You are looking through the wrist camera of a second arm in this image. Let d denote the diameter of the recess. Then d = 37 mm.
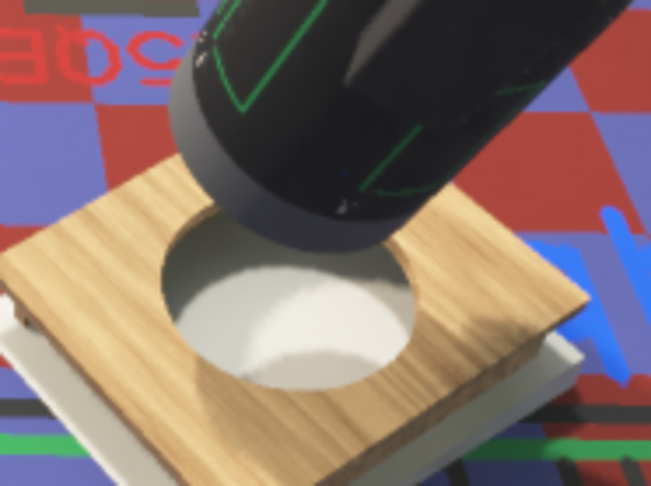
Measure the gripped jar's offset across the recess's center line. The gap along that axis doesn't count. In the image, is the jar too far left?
Yes
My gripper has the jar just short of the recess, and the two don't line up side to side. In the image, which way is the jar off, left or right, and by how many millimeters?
Left, 3.7 mm
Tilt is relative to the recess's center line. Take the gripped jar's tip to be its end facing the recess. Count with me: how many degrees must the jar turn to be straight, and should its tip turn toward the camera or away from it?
4 degrees, toward the camera.
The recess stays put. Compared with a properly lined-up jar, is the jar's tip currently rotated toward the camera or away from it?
The tip is rotated 4° away from the camera.
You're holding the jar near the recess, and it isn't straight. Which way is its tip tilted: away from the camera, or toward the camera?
away
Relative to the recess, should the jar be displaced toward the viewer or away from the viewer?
Away from the viewer
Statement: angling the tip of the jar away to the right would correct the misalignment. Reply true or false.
true
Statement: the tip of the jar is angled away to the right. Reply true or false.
false
